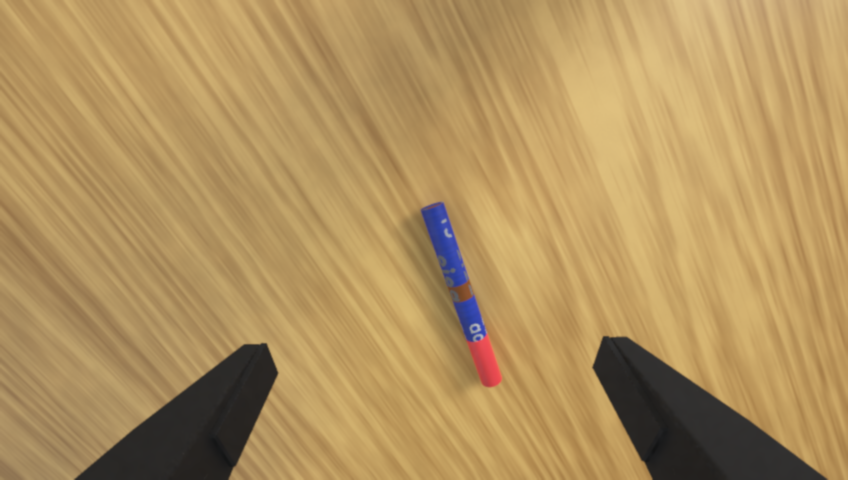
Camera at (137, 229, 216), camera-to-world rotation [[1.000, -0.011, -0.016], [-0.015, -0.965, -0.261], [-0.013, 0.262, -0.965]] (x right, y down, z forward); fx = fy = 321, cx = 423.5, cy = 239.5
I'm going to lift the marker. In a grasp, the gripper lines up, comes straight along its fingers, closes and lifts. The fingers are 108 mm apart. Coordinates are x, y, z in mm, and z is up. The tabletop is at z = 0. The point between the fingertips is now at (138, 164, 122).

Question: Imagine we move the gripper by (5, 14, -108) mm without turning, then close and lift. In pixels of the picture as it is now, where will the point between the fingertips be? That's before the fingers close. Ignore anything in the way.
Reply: (438, 233)

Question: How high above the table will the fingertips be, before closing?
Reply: 14 mm

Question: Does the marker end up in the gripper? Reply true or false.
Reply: false

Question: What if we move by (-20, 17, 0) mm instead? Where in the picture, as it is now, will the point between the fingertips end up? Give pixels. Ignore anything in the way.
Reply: (370, 310)

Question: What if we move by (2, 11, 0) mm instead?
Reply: (438, 324)

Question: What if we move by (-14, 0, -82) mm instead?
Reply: (406, 269)

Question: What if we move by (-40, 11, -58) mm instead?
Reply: (351, 265)

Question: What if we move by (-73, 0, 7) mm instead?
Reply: (204, 369)

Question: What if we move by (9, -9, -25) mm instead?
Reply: (454, 337)

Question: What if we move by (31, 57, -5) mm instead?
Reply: (535, 180)

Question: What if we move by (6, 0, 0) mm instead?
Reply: (450, 354)
